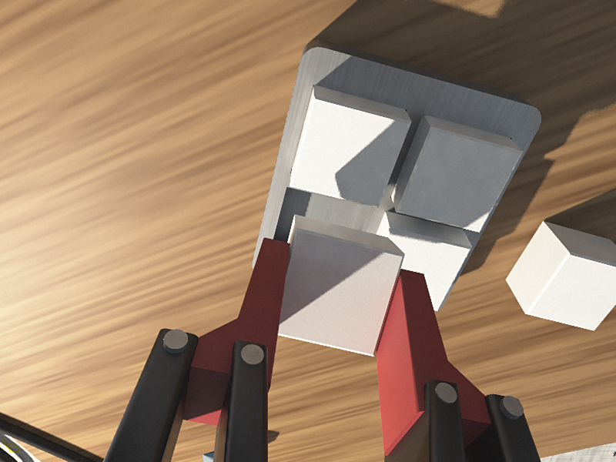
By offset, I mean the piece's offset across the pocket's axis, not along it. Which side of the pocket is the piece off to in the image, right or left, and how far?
Right, 3.8 mm
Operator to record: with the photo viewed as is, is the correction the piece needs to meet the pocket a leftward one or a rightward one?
Leftward
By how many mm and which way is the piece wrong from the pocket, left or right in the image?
3.8 mm right
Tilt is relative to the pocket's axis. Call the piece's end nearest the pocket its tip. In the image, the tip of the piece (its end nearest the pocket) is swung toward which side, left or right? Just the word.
left
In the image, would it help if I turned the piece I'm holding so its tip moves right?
Yes
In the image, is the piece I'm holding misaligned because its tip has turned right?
No
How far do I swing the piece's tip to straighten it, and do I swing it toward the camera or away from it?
20°, toward the camera
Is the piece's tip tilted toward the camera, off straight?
No.
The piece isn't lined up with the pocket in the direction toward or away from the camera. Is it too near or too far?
Too near
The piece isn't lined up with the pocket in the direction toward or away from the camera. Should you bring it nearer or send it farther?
Farther
